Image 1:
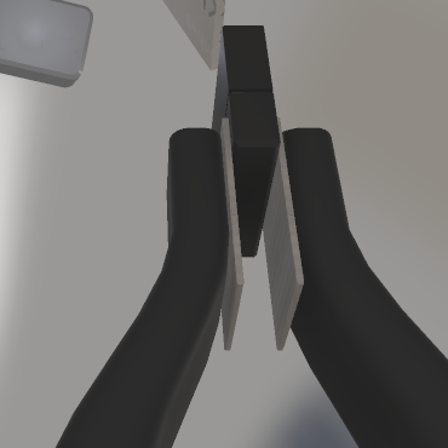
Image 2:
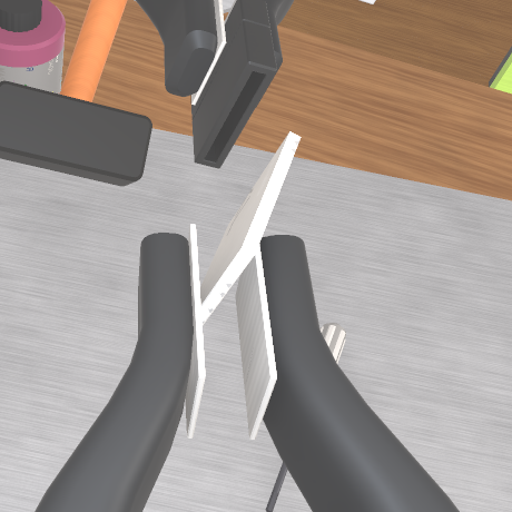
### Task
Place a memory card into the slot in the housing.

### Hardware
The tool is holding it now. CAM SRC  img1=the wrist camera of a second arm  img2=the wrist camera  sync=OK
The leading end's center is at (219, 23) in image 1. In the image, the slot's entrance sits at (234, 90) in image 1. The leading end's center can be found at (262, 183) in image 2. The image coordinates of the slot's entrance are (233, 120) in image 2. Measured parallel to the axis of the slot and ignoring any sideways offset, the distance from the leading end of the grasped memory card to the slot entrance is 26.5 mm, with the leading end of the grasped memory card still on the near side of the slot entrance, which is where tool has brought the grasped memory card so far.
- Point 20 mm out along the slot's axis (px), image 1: (226, 10)
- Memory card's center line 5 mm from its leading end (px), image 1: (208, 8)
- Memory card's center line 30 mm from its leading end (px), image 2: (215, 292)
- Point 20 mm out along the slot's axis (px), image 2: (240, 189)
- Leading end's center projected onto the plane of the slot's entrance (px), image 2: (250, 88)
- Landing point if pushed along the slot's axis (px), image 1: (228, 125)

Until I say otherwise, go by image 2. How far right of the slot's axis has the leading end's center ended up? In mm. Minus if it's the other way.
+4.1

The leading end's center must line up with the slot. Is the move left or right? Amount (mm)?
Left, 4.1 mm

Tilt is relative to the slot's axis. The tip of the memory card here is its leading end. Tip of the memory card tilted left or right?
Right

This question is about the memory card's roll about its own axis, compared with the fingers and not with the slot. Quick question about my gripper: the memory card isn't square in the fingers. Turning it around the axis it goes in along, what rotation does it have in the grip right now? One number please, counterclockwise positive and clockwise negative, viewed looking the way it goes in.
-19°

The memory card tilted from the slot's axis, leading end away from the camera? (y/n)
Yes

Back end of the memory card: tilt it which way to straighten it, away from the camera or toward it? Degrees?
Away from the camera, 13°

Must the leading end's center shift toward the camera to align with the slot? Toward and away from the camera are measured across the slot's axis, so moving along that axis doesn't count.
No

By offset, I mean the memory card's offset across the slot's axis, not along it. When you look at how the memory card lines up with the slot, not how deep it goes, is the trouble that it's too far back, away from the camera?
No
